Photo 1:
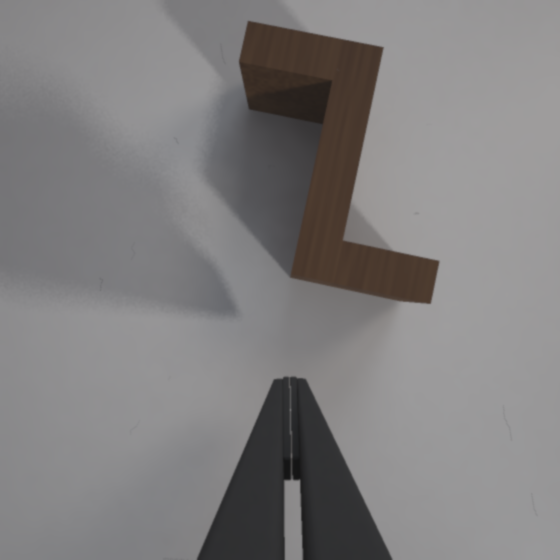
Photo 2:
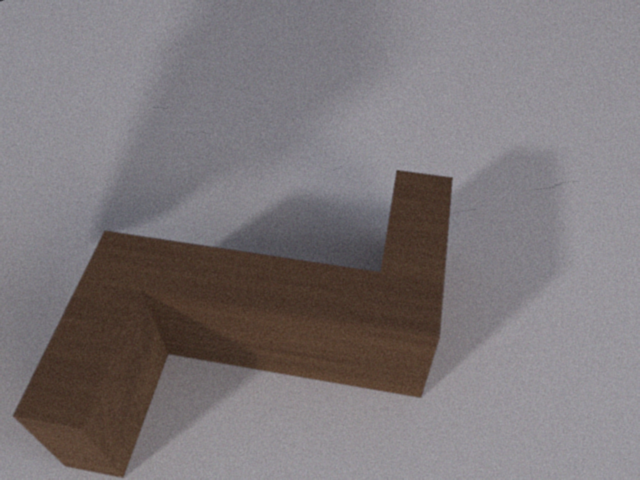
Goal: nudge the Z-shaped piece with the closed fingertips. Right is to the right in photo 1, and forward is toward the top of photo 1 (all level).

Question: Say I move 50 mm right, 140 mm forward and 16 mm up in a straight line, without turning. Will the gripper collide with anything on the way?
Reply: Yes.
